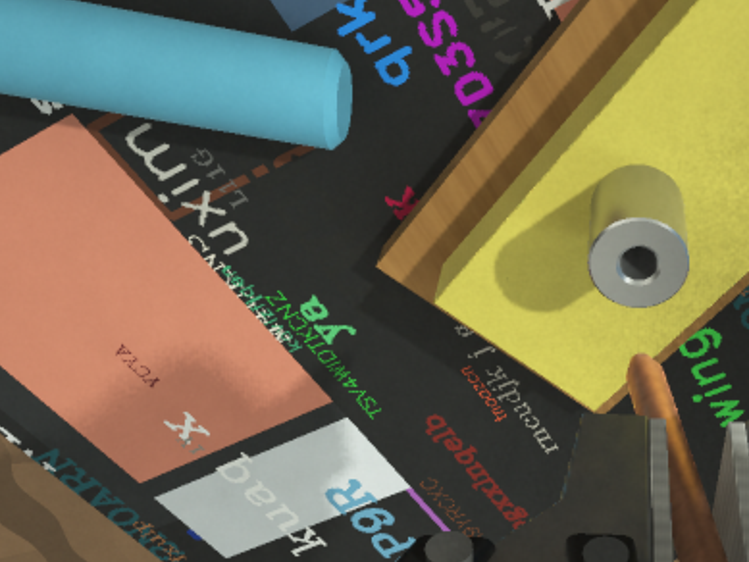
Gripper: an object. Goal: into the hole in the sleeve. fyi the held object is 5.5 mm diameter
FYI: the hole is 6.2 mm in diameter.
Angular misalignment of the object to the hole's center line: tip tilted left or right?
left
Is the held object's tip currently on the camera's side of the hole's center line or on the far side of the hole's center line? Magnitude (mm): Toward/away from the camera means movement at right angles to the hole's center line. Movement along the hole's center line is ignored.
far side, 1.1 mm
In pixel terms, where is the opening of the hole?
(638, 265)
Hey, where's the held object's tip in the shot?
(640, 361)
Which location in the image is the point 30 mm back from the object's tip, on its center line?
(686, 508)
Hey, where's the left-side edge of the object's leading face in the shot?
(629, 363)
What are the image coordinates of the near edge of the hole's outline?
(638, 248)
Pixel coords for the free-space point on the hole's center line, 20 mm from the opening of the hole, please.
(640, 336)
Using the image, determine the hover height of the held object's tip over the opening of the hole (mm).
24.9 mm
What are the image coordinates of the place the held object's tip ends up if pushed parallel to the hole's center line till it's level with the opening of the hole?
(638, 271)
